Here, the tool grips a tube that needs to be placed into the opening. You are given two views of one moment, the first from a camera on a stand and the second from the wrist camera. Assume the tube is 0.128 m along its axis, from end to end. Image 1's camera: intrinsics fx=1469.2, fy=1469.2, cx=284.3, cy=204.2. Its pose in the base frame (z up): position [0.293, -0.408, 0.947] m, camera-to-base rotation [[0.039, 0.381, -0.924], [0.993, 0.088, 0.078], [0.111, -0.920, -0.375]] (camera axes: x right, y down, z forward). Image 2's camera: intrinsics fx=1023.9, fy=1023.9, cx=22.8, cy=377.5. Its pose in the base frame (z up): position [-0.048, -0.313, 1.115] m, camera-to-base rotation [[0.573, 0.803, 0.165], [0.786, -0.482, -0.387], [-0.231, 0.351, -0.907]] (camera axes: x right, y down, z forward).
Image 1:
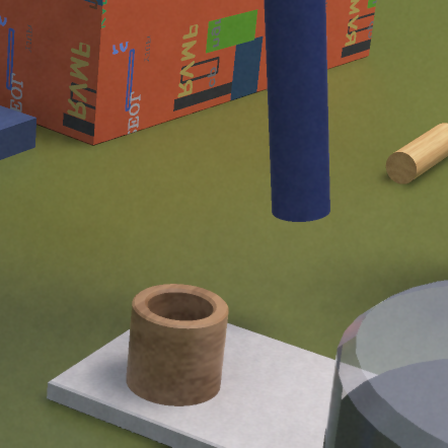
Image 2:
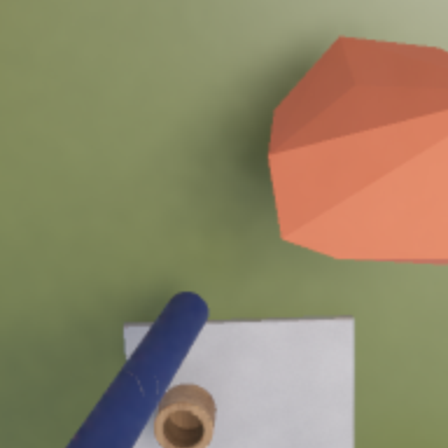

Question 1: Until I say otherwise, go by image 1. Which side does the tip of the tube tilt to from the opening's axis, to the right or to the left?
right
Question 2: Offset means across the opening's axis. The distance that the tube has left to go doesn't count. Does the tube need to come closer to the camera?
Yes.
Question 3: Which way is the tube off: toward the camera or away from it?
Away from the camera, 34.2 mm.
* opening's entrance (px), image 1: (180, 304)
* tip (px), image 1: (301, 211)
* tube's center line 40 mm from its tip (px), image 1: (295, 23)
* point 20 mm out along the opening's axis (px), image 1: (190, 206)
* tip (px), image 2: (187, 311)
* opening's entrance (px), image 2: (183, 430)
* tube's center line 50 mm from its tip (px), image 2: (143, 381)
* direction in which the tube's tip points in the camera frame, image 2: [0.35, -0.39, 0.85]
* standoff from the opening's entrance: 7.5 mm
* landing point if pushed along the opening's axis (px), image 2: (189, 304)
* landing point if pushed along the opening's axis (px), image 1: (297, 244)
